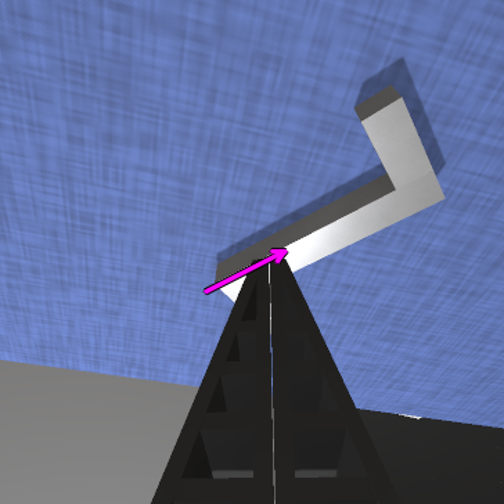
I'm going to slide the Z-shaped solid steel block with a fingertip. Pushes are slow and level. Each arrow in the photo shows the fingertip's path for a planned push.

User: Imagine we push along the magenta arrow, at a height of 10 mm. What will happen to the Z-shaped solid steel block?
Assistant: It slides along with almost no turn.

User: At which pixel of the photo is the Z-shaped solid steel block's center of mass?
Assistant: (317, 235)

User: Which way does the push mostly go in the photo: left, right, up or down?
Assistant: right

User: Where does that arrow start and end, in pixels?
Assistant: From (206, 291) to (284, 251)
